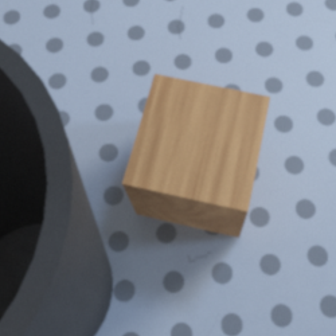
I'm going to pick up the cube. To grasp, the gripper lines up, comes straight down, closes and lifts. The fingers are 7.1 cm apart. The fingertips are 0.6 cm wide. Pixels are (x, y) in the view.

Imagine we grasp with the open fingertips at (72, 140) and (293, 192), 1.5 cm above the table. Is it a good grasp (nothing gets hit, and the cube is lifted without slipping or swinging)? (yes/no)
yes
